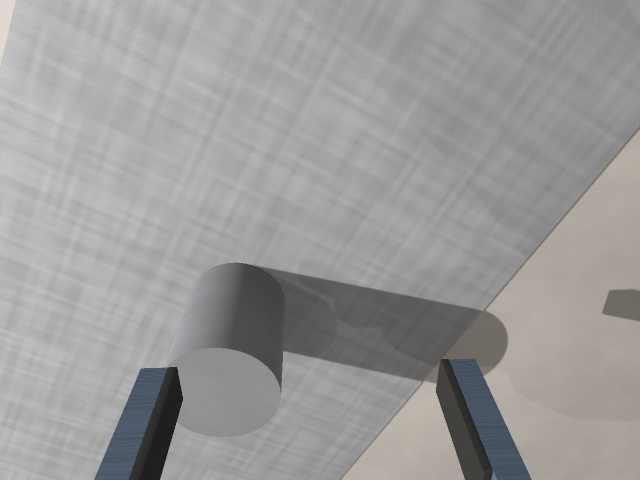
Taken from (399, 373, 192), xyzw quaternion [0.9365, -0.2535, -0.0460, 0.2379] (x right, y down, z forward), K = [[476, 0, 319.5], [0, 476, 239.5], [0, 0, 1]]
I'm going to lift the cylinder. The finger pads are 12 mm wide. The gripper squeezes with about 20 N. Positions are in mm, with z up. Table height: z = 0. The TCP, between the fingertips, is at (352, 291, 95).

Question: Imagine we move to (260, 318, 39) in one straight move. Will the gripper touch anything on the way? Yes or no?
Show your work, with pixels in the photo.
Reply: Path of the gripper's tip: (310, 378) to (69, 323)
Height above the table: 95 mm to 39 mm
After 73 mm, a finger hits the cylinder at (236, 350).
Answer: Yes
